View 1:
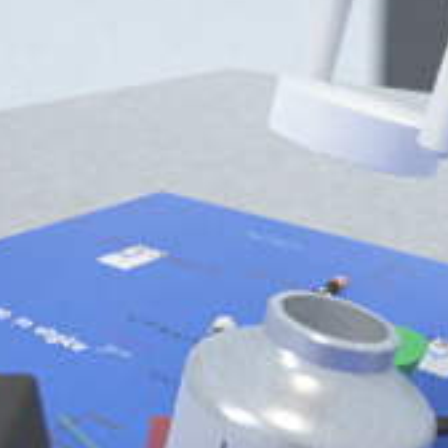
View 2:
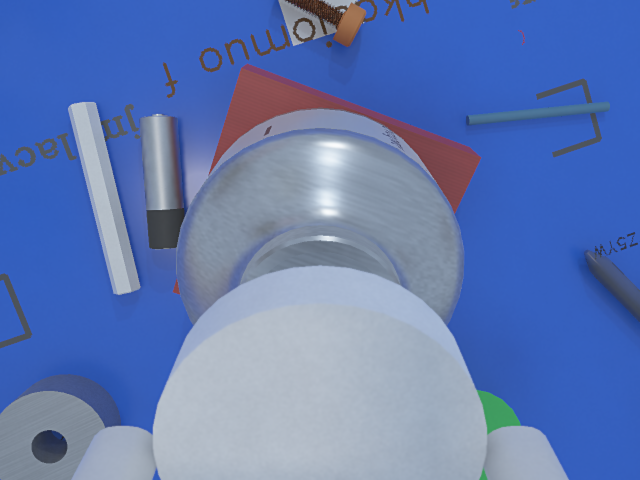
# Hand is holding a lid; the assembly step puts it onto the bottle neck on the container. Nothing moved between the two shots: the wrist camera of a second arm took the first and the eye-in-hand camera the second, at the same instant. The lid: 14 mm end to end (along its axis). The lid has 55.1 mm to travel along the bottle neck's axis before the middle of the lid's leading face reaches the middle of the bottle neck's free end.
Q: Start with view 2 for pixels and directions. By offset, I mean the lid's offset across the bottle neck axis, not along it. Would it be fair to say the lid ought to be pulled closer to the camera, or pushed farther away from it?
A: pushed

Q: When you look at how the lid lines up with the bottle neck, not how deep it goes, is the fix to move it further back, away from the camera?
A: Yes

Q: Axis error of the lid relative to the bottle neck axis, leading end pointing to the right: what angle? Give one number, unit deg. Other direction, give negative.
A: 0.0

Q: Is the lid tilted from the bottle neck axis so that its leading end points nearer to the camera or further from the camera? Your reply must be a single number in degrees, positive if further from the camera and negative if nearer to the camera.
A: 0.0
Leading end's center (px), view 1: (352, 149)
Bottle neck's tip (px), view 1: (335, 318)
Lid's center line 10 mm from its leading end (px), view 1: (362, 115)
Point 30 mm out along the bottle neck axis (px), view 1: (362, 233)
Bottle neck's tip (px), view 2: (320, 316)
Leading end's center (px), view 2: (319, 399)
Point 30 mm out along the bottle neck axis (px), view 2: (320, 380)
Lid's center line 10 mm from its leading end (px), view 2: (319, 436)
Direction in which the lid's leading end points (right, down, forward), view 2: [0.00, -0.36, 0.93]
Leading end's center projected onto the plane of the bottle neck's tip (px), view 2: (319, 272)
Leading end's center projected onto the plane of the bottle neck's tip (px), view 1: (304, 317)
